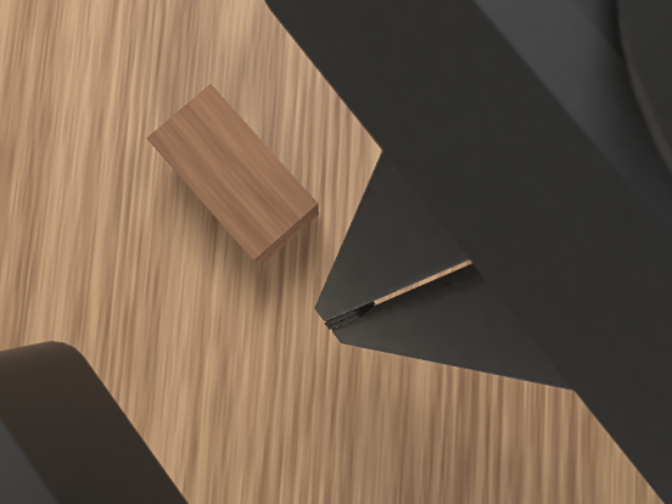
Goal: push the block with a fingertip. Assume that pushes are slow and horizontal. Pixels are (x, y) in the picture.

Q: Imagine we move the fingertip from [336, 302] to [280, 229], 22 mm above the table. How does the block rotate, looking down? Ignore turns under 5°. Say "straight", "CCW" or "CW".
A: straight
